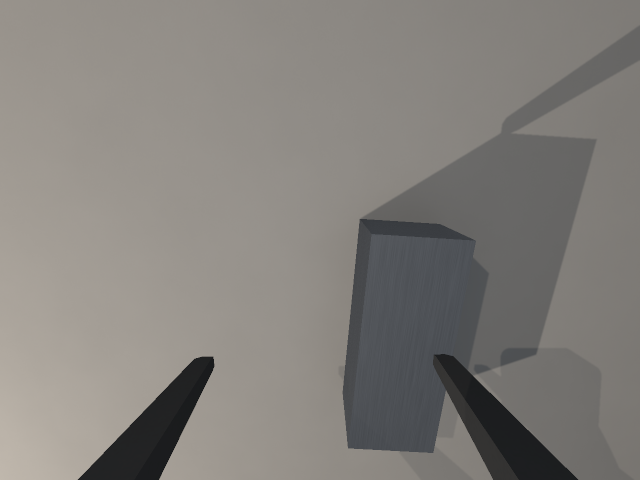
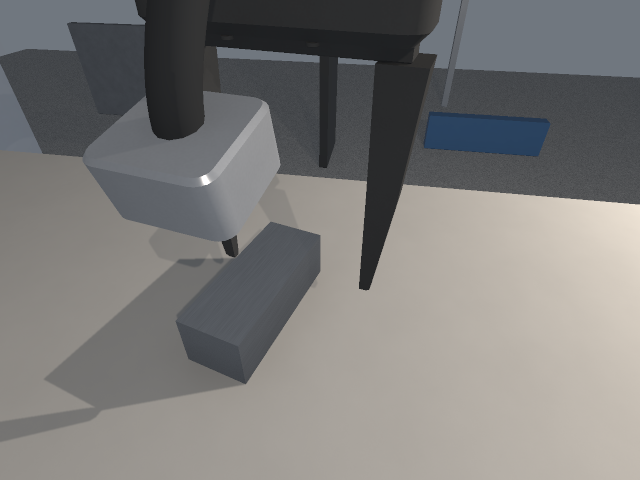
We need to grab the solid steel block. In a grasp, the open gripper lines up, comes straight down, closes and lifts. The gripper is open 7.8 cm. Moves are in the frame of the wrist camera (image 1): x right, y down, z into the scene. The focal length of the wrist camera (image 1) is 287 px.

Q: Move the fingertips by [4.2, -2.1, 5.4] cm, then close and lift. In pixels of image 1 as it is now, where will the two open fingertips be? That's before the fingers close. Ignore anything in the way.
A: [327, 280] and [471, 279]

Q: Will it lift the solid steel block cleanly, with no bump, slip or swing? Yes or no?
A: No

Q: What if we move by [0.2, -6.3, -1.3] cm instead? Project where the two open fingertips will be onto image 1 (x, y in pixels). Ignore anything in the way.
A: [203, 175] and [455, 171]

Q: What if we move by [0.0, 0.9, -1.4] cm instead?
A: [196, 409] and [451, 407]
